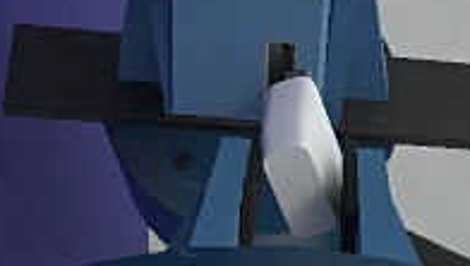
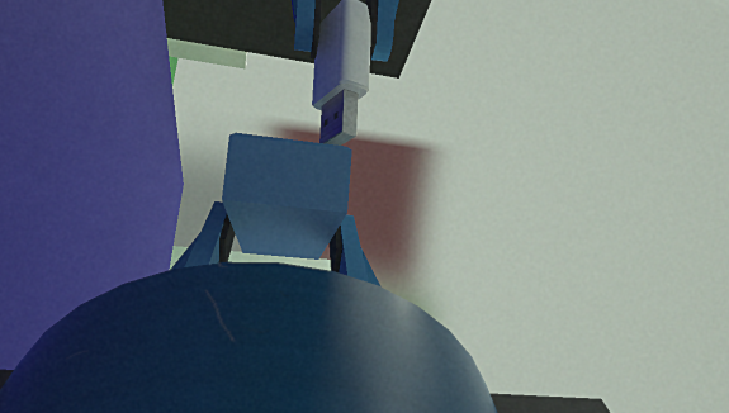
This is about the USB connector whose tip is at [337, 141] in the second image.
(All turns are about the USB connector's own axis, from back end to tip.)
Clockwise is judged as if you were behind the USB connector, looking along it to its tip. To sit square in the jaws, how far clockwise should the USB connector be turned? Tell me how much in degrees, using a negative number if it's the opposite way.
23
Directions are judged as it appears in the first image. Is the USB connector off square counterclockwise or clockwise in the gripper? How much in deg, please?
Counterclockwise, 23°
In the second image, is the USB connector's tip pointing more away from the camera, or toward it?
Toward
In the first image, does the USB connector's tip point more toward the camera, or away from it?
Away
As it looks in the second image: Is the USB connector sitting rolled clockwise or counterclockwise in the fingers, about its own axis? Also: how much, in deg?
Clockwise, 23°
